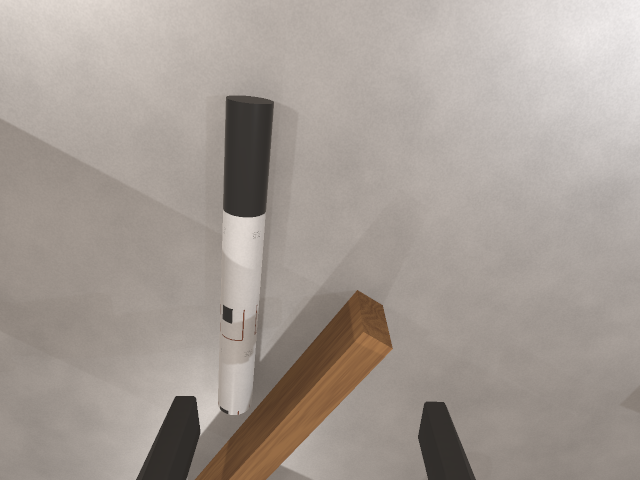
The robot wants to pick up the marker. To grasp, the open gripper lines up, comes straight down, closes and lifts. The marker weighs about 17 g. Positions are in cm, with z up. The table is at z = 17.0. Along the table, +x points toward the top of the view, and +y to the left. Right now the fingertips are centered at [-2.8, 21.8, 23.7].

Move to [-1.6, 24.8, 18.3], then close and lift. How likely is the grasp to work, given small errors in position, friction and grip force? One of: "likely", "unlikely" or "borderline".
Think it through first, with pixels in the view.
Open fingertips: [154, 283] and [320, 287]
Their height above the table: 1.3 cm
Way in: clear.
The fingers overlap it by 0.3 cm from their tips.
They meet a corner or a slope.
That's too steep for friction to hold.
Answer: unlikely
